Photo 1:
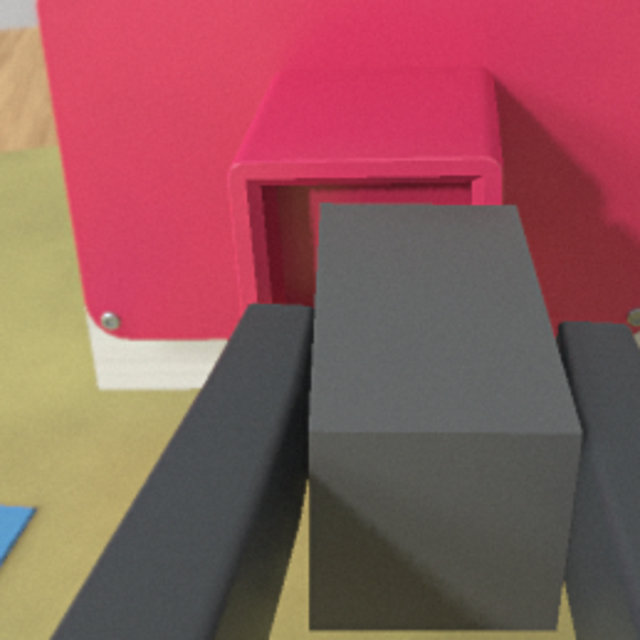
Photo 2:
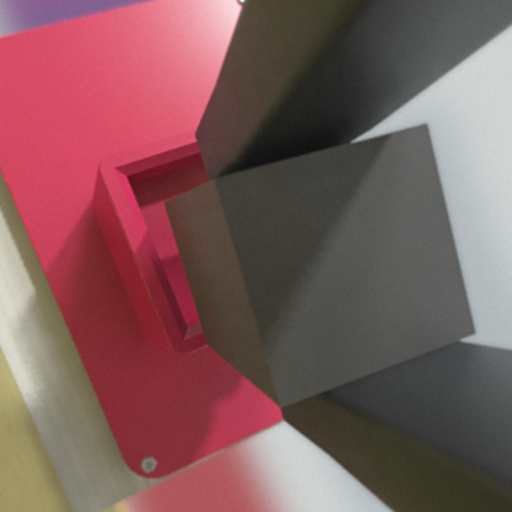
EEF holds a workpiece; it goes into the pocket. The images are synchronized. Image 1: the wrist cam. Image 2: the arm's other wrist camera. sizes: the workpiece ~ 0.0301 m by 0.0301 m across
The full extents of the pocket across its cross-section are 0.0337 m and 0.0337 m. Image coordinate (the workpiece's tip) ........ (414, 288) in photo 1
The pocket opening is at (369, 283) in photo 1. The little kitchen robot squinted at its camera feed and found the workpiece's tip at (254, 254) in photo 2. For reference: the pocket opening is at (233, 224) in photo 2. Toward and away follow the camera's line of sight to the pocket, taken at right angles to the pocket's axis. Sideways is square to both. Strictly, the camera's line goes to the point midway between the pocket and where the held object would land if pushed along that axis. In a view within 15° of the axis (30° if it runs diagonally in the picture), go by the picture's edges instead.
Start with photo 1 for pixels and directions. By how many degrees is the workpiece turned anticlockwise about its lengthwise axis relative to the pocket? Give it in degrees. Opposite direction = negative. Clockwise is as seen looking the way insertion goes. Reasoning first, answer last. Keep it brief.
Across its tip, its midline runs from (319, 287) to (508, 289)
Matched to the pocket, that would run from (320, 292) to (508, 283)
So it's rolled about 4° clockwise
Final answer: -4

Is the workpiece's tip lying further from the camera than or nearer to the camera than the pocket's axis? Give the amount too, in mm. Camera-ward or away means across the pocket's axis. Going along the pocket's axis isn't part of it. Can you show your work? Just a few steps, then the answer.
Photo 1: tip at (414, 288), pocket at (369, 283)
Photo 2: tip at (254, 254), pocket at (233, 224)
Let g be the gap along the axis, d the offset away from photo 1's camera, and s the offset to the right in photo 1
s ≈ 7.2 mm
In photo 1 it looks -0.3 mm out along the axis: 0.49 g + 0.87 d - 0.04 s = -0.3
In photo 2 it looks 1.2 mm out along the axis: 0.26 g - 0.94 d - 0.24 s = 1.2
Solving: g = 3.7 mm, d = -2.1 mm
Final answer: nearer, 2.1 mm

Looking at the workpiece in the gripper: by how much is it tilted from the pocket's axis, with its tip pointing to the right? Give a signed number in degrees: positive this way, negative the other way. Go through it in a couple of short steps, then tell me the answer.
Tip at (414, 288)
50 mm back along its center line: (436, 512)
If it were straight, that would be at (401, 495)
The difference has a component of 37.9 px to the right
At about 8.48 px/mm, that's 37.9 / 8.48 = 4.5 mm
Its back end leans asin(4.5 / 50) = 5° that way, so its tip points to the left
Final answer: -5

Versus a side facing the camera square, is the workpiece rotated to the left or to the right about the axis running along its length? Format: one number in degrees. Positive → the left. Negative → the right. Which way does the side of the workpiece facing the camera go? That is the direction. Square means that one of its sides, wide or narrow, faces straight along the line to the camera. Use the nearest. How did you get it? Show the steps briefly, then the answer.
Across its tip, its midline runs from (319, 287) to (508, 289)
Square to the camera, that would run from (320, 297) to (508, 278)
So it's rolled about 7° to the right
Final answer: -7

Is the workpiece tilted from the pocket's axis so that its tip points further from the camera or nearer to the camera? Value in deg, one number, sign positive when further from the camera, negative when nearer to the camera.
-2

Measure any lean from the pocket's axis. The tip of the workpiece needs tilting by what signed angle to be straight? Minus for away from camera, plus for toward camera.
-2°
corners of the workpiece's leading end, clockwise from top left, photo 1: (320, 203), (515, 205), (501, 366), (319, 365)
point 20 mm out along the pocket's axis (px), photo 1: (360, 349)
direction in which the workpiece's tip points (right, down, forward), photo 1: [-0.02, -0.42, 0.91]
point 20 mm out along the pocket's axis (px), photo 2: (258, 211)
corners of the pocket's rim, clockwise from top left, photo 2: (127, 174), (274, 126), (328, 270), (189, 328)
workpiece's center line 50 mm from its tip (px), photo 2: (344, 261)
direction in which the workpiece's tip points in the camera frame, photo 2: [-0.31, -0.08, 0.95]
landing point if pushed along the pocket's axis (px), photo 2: (250, 255)
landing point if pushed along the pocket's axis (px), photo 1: (415, 276)

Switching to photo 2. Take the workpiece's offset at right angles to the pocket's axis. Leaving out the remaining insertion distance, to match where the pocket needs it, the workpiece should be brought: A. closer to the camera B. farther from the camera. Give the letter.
A
